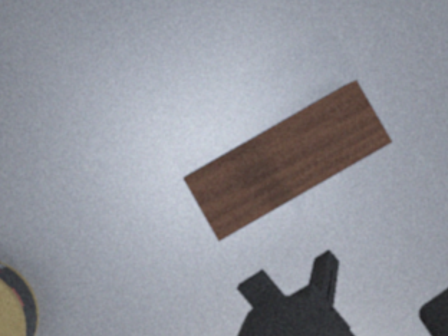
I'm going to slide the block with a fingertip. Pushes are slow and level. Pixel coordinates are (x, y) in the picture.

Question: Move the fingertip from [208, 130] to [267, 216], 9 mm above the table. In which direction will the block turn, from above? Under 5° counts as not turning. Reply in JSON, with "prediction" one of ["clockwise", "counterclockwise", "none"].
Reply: {"prediction": "counterclockwise"}
